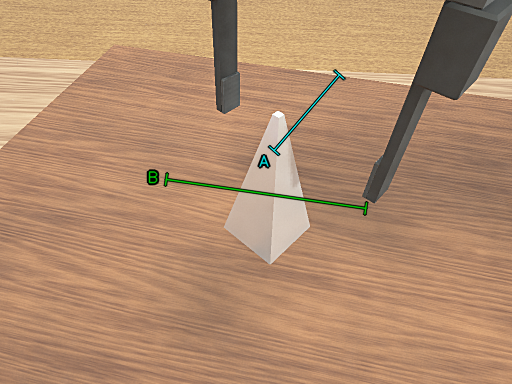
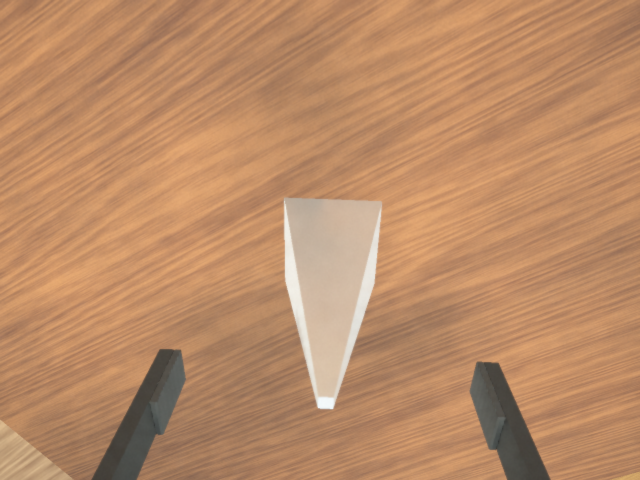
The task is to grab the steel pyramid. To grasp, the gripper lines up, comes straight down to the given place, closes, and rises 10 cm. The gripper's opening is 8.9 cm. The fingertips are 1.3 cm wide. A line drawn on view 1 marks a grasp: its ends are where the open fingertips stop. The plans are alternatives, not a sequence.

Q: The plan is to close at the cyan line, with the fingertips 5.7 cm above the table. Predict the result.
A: A finger hits the steel pyramid on the way in.

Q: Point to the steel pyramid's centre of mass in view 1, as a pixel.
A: (269, 202)

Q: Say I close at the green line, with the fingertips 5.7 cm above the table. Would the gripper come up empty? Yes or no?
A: Yes
